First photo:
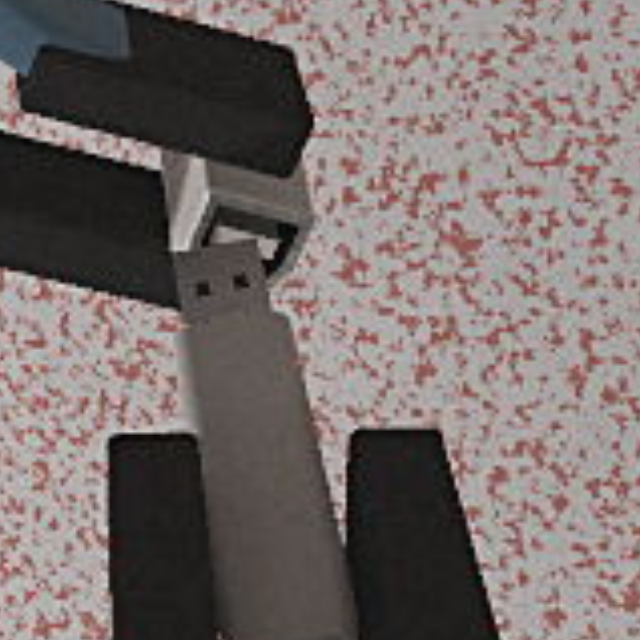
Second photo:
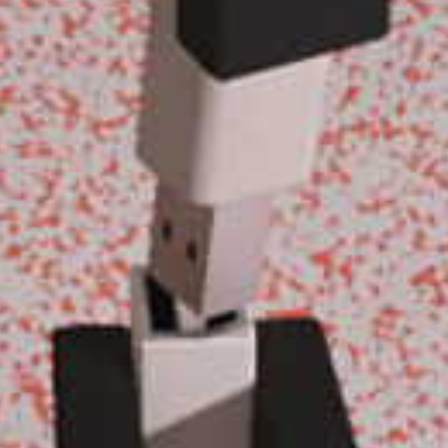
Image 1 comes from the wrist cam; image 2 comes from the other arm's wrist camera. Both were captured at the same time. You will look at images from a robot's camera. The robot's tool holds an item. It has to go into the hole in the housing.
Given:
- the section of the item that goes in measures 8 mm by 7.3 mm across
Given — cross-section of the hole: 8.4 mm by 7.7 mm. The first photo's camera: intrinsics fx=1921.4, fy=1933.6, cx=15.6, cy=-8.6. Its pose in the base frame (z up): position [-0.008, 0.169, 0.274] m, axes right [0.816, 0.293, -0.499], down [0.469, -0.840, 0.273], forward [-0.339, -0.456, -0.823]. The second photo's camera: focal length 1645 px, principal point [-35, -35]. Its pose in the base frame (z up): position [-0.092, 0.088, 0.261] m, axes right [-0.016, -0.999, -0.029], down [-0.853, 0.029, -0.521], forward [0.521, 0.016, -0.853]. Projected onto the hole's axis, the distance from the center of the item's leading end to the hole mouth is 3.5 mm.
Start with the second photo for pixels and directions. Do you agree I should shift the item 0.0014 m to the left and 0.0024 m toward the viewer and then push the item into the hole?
Not yet. That move goes the wrong way. Tilt the item's rear end 5 degrees to the left and 5 degrees toward the viewer, pivoting on its leading end. Turn it 30 degrees clockwise, as seen from its rear end. Move the item 0.0014 m to the left and 0.0024 m away from the viewer. Then slide it straight in.
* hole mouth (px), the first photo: [245, 247]
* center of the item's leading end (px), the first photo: [219, 271]
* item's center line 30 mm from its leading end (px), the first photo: [269, 525]
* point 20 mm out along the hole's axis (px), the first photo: [269, 382]
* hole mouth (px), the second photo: [190, 300]
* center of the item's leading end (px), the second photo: [206, 287]
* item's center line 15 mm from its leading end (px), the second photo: [225, 136]
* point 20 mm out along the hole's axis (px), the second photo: [193, 112]
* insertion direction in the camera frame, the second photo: [0.05, 0.89, 0.46]
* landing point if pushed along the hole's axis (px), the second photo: [205, 318]
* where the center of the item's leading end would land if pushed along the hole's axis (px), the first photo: [215, 249]
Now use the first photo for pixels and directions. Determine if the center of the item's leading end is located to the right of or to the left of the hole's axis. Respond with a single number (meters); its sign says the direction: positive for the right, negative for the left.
-0.0028
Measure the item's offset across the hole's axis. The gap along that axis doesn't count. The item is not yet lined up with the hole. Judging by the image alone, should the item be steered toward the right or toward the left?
Toward the right
